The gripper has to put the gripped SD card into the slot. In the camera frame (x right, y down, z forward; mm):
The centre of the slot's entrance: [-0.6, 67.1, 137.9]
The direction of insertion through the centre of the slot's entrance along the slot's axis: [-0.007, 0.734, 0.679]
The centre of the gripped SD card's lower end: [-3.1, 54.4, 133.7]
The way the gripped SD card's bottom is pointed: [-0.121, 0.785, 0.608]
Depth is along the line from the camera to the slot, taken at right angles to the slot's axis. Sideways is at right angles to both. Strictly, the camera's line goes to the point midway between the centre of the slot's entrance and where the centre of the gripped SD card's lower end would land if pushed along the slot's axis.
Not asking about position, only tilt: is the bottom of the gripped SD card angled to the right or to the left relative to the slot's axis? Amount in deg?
Left, 7 degrees

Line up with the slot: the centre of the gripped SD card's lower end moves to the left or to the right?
Right

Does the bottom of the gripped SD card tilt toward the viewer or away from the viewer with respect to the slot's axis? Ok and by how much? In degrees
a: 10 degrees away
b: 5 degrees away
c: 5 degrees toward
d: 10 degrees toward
c

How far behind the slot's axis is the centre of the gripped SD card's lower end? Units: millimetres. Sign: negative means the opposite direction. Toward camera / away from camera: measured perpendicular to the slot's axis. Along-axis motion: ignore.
5.5
